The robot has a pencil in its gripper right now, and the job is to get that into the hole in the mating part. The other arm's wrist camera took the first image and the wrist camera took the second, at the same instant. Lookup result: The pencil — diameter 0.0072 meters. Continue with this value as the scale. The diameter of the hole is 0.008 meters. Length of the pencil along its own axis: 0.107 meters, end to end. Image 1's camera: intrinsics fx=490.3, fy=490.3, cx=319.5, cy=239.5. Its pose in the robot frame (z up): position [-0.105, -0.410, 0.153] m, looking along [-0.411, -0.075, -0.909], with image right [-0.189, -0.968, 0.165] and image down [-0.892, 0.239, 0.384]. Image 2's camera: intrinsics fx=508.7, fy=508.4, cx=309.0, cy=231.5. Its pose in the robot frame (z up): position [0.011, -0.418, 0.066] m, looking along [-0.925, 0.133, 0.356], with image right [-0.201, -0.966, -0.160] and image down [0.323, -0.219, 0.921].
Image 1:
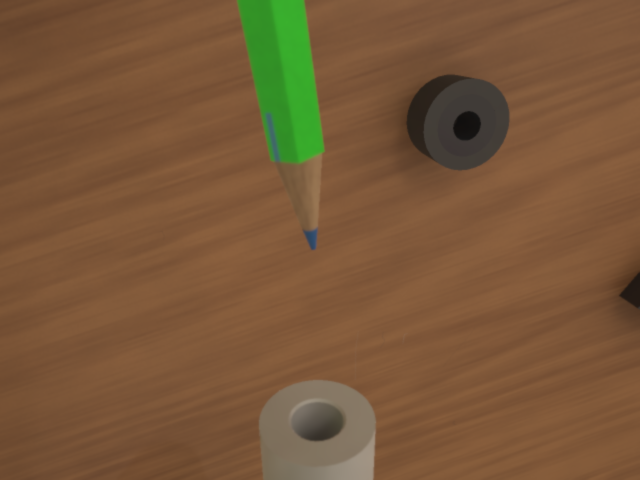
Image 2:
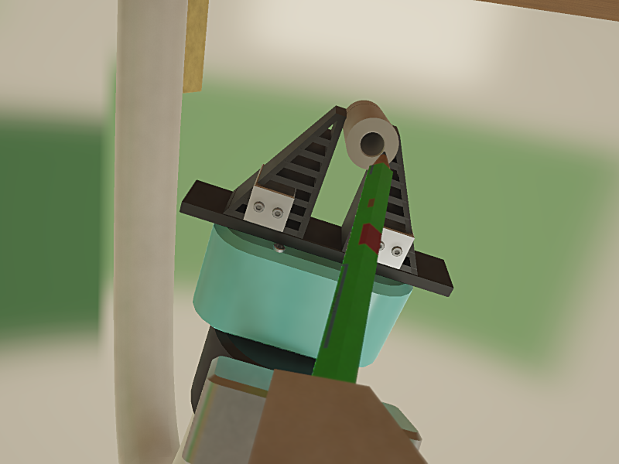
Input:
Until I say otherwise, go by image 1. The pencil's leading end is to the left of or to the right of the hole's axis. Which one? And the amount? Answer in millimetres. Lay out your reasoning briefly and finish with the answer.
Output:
Leading end at (313, 248), hole at (317, 418)
Gap along the axis ≈ 26.7 mm
Pushed straight in, it lands at (316, 402)
Its miss has a component of 0.6 px to the left
Scale that way ≈ 6.5 px/mm
Offset = 0.6 / 6.5 = 0.1 mm
=> 0.1 mm left
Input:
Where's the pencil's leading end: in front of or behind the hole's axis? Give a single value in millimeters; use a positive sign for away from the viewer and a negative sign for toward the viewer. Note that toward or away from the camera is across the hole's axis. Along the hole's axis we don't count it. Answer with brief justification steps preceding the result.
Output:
Image 1: leading end at (313, 248), hole at (317, 418)
Image 2: leading end at (384, 152), hole at (372, 144)
Let g be the gap along the axis, d the offset away from image 1's camera, and s the offset to the right in image 1
s ≈ -0.1 mm
In image 1 it looks 21.6 mm out along the axis: 0.72 g + 0.69 d = 21.6
In image 2 it looks 3.5 mm out along the axis: 0.23 g - 0.73 d + 0.65 s = 3.5
Solving: g = 26.6 mm, d = 3.5 mm
=> 3.5
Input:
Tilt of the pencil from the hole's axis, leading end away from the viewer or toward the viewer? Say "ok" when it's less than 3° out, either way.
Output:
Away
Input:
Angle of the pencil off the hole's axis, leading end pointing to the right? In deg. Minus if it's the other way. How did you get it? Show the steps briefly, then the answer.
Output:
Leading end at (313, 248)
20 mm back along its center line: (289, 106)
If it were straight, that would be at (310, 95)
The difference has a component of 21.0 px to the left
At about 8.72 px/mm, that's 21.0 / 8.72 = 2.4 mm
Its rear end leans asin(2.4 / 20) = 7° that way, so its leading end points to the right
=> 7
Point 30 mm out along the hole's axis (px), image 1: (313, 236)
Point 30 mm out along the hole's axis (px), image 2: (381, 167)
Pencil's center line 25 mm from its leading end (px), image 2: (375, 192)
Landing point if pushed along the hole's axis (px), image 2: (375, 134)
